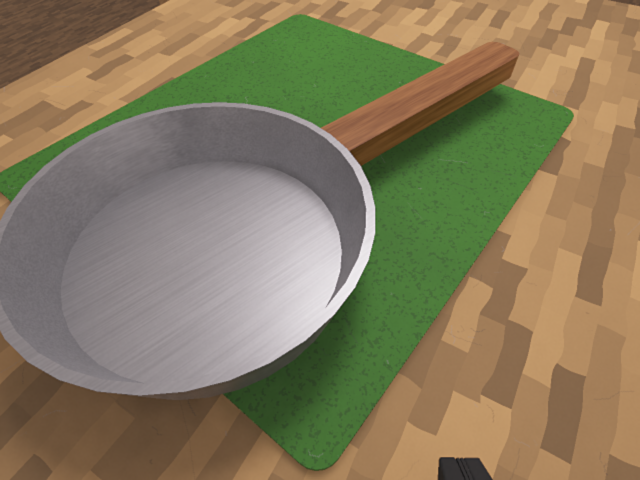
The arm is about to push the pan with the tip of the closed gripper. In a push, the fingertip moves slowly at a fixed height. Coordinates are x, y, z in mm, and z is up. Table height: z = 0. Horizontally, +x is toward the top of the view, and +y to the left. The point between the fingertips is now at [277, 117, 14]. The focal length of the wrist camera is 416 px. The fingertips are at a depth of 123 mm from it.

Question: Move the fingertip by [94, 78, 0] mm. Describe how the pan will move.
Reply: It slides along with almost no turn.

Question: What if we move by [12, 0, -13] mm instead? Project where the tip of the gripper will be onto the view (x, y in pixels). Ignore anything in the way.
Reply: [441, 440]

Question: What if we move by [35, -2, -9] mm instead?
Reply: [437, 369]
